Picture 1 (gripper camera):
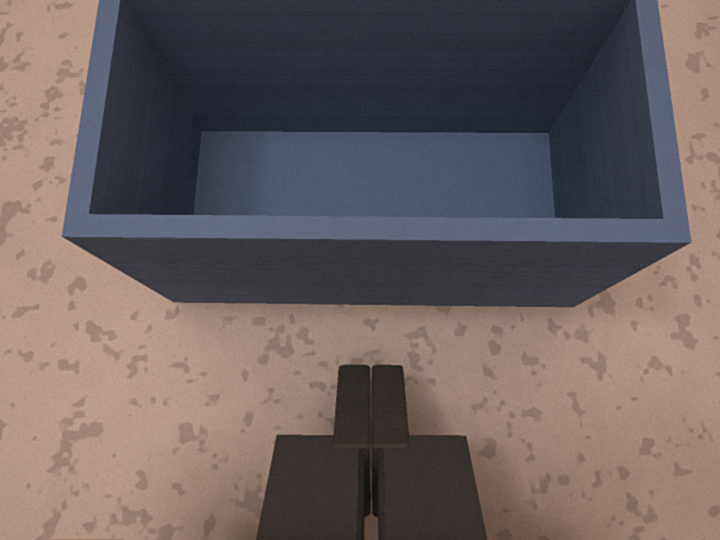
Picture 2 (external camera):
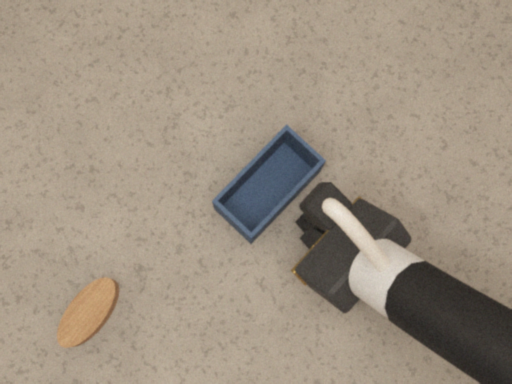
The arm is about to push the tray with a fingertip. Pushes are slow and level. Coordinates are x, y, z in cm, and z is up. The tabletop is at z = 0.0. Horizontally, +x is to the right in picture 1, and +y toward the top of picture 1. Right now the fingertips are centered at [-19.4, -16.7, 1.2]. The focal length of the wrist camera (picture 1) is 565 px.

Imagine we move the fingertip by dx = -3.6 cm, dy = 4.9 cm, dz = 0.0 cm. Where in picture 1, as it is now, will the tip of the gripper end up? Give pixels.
[225, 196]

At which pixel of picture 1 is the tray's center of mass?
[373, 174]

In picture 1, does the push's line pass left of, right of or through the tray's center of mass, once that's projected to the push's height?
Left of it

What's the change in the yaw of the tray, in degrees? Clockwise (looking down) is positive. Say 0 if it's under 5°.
28

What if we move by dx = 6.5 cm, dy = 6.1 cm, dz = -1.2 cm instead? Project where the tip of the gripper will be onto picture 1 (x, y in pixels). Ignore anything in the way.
[606, 168]

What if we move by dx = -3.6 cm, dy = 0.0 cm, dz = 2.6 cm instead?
[174, 393]
